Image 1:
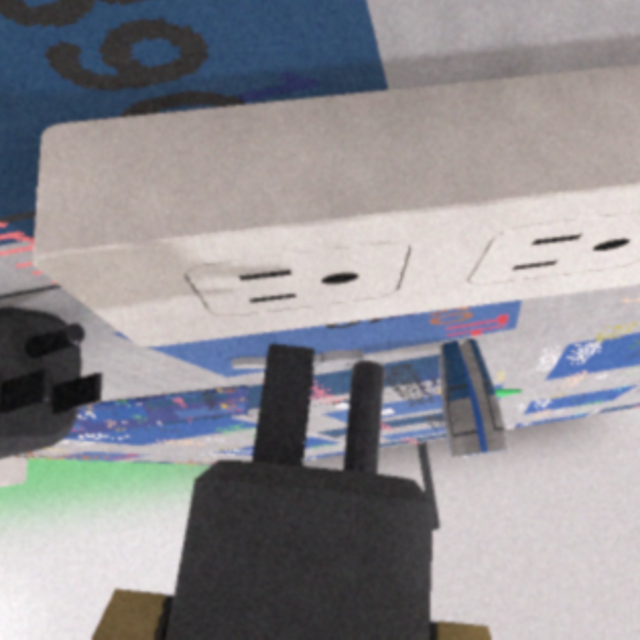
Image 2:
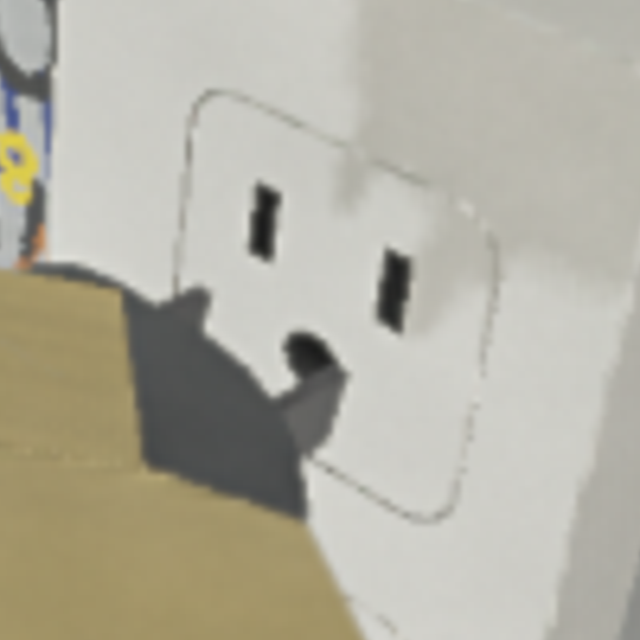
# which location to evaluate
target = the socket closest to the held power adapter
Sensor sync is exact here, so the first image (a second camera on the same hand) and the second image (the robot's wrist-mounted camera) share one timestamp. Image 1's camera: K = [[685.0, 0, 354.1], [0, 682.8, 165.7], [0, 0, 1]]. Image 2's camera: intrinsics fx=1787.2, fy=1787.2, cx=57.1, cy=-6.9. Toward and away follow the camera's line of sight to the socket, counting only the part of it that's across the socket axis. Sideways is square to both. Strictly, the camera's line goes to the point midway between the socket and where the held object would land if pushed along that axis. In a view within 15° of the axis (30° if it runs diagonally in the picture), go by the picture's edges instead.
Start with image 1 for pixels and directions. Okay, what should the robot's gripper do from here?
Swing the held power adapter's tail end 13° right, pivoting on its tip. Shift the held power adapter 3 mm left and 2 mm to the far side. Then push it straight in.
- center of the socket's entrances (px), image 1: (302, 283)
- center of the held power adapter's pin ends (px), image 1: (328, 359)
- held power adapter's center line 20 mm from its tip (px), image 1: (312, 513)
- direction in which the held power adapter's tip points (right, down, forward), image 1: [0.09, -0.89, 0.46]
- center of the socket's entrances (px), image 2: (319, 306)
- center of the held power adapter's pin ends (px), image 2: (248, 416)
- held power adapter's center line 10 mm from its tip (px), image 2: (173, 458)
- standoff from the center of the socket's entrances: 12 mm
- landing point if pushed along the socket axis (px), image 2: (339, 344)
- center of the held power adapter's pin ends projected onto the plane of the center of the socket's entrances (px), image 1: (318, 276)
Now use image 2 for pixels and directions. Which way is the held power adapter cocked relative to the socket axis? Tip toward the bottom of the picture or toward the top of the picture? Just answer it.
down
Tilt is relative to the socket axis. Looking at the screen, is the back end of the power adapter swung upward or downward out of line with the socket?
upward
